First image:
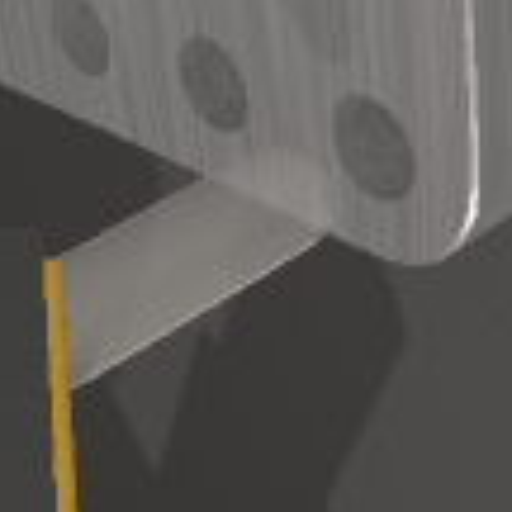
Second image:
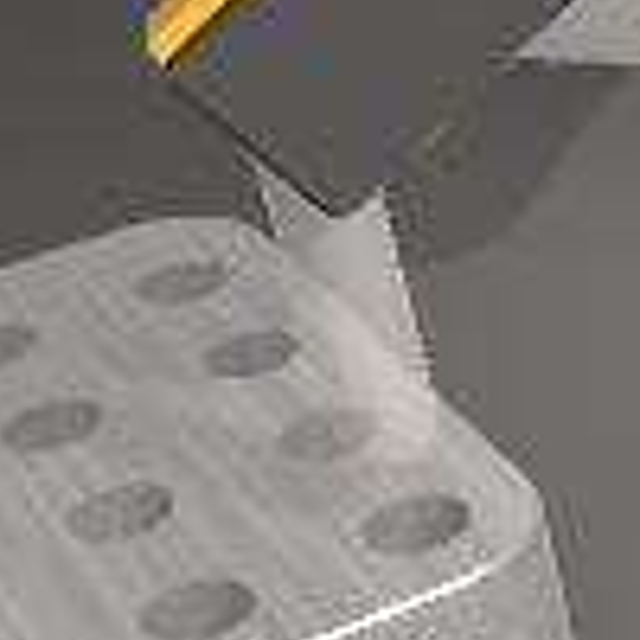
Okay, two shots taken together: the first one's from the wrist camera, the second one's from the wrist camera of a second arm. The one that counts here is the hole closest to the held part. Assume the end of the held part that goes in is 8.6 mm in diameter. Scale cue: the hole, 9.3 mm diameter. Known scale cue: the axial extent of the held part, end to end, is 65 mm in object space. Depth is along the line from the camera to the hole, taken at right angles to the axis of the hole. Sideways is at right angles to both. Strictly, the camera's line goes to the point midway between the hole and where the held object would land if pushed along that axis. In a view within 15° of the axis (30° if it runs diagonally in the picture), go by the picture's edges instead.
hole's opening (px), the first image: (372,148)
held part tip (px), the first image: (318,177)
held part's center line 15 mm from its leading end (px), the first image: (173,261)
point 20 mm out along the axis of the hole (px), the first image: (186,255)
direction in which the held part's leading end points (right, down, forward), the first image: [0.82, -0.45, 0.36]
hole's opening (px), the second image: (415,523)
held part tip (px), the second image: (398,463)
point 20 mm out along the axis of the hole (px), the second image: (360,321)
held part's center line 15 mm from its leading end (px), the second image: (355,309)
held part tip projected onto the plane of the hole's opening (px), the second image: (414,523)
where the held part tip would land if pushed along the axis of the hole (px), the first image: (371,146)
